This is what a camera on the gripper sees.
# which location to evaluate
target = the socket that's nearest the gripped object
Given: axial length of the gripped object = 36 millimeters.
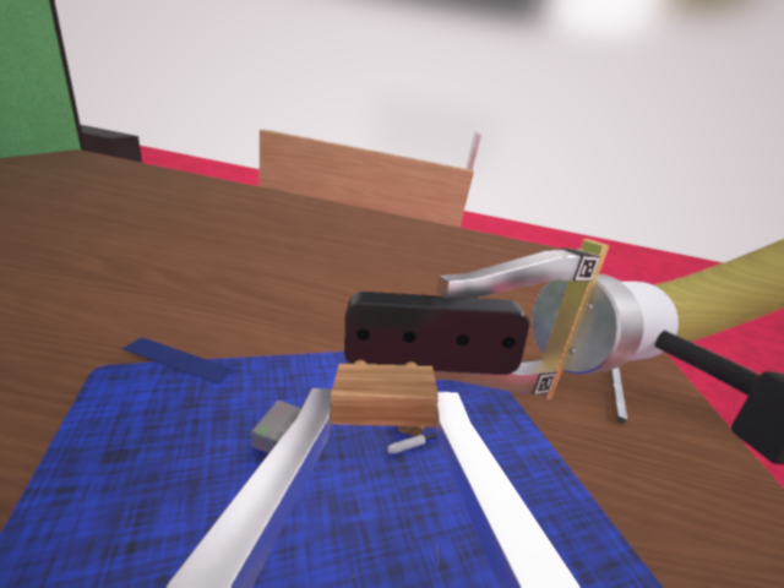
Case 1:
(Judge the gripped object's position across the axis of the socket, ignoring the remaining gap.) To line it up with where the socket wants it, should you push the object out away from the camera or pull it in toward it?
Pull in
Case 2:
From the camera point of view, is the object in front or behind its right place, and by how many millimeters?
Behind, 6.2 mm
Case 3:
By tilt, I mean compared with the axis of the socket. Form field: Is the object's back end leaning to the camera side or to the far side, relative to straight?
The back end leans 5° to the camera side.
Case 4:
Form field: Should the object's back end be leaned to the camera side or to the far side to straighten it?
The back end should be leaned 5° to the far side.
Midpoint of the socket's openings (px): (386, 336)
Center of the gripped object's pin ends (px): (385, 367)
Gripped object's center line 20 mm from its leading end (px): (385, 389)
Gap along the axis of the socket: 20.3 mm
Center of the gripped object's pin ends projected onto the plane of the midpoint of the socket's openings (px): (386, 346)
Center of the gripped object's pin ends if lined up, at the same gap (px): (385, 356)
